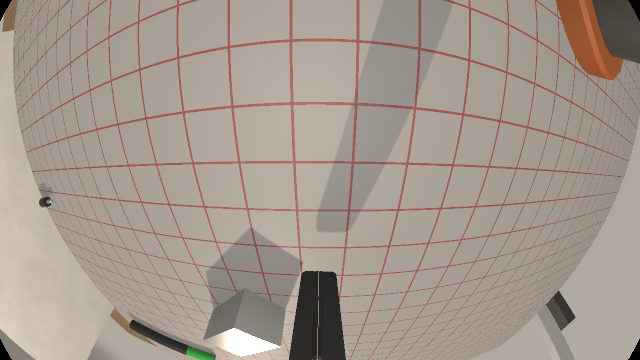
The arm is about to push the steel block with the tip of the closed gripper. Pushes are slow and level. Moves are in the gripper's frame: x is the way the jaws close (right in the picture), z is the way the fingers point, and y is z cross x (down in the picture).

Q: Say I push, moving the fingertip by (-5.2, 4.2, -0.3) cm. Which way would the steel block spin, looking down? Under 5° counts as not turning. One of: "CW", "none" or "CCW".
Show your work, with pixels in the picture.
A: The push goes from (318, 274) to (238, 307).
In the picture, it goes mostly left.
The center of mass is at (242, 326). Projected to the push's height, it's at (243, 322).
The push's line passes above the center of mass.
Pushing left, above the center of mass, turns it counterclockwise.
Answer: CCW

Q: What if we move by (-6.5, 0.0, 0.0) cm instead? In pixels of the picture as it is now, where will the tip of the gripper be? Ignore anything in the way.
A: (198, 262)

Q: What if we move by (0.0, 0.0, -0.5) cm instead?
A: (318, 283)

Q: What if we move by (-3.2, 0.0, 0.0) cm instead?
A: (254, 270)

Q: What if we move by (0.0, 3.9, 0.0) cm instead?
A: (318, 307)

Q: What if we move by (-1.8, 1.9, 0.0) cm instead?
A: (285, 291)
